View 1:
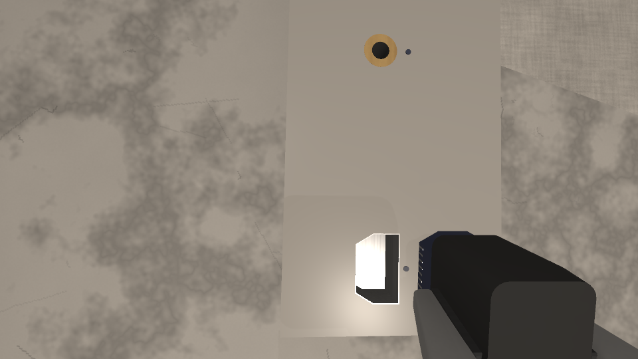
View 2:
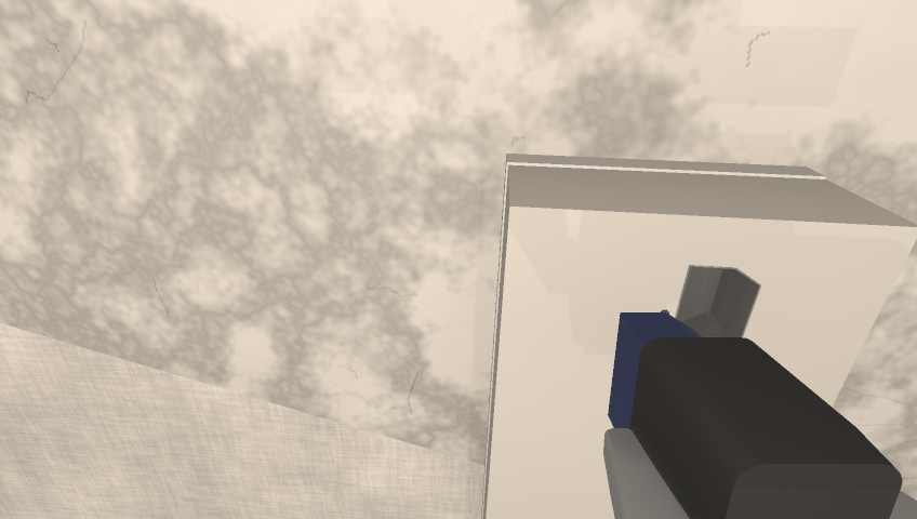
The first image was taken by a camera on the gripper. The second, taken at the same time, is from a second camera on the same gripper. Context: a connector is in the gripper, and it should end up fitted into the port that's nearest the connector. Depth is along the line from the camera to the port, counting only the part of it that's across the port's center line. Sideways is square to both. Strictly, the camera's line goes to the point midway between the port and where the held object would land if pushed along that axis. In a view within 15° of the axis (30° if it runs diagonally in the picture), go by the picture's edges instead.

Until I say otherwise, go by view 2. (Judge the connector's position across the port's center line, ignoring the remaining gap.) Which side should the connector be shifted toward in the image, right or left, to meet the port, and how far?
Right, 16.0 mm
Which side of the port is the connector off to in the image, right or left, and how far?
Left, 16.0 mm
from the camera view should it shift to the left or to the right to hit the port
to the right
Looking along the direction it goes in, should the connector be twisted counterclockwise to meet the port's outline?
No.
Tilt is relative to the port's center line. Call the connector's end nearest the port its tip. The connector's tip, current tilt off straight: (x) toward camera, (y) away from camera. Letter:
y
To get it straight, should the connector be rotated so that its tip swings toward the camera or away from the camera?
Toward the camera
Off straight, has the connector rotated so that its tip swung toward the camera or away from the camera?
Away from the camera
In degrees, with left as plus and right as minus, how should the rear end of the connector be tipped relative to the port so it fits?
+8.5°
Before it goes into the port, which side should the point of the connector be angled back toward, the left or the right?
It should be angled back toward the right.
